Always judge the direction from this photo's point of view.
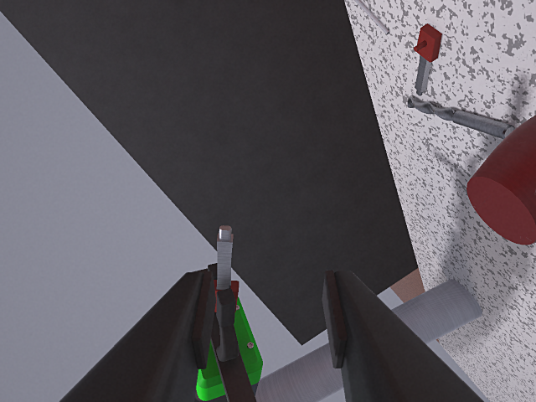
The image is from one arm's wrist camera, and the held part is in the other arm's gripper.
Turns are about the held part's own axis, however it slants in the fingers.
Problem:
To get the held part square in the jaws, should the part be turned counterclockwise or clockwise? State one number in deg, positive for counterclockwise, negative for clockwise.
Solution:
+21
